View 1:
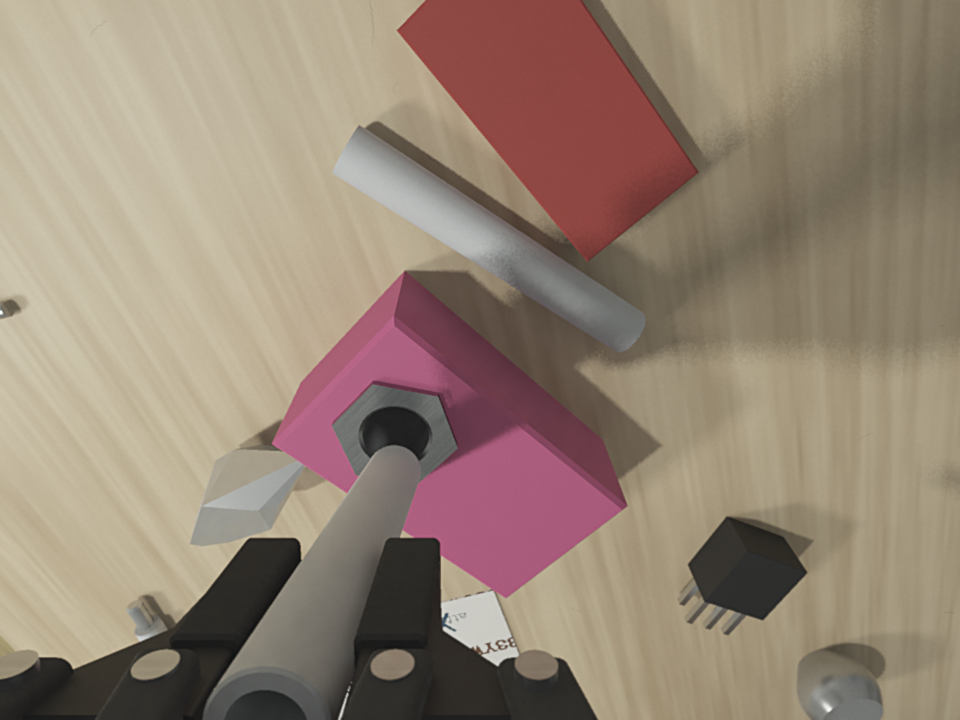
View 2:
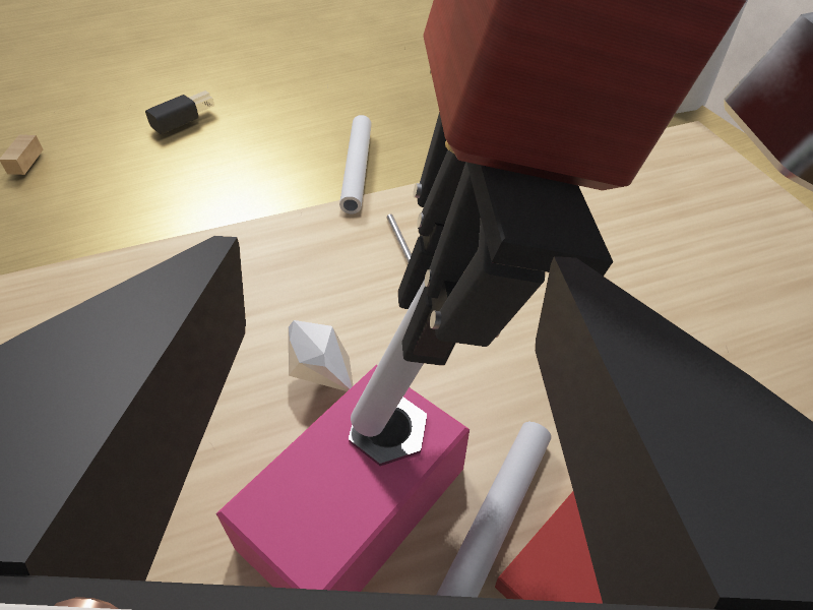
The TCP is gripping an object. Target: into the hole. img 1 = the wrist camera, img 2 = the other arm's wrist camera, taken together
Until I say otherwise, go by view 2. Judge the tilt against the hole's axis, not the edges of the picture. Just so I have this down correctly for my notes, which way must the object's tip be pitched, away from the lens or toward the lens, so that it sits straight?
Away
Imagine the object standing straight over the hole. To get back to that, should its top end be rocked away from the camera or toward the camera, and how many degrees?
Toward the camera, 2 degrees.
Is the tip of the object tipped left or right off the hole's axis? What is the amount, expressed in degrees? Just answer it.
21 deg left
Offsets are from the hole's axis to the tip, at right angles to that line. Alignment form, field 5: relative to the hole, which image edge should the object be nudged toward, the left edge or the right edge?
Right edge
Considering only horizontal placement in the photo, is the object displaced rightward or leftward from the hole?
It's displaced leftward.
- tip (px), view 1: (394, 471)
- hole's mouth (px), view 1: (395, 437)
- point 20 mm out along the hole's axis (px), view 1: (387, 489)
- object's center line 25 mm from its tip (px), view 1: (376, 506)
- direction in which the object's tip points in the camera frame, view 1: [0.00, -0.11, 0.99]
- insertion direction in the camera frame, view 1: [-0.04, -0.46, 0.89]
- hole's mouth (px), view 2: (388, 426)
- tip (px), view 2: (367, 421)
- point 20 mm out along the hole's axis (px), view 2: (387, 396)
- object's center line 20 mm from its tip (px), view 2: (385, 390)
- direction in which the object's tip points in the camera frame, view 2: [-0.36, 0.67, 0.65]
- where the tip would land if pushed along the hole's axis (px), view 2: (367, 426)
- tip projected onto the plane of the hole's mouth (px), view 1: (395, 462)
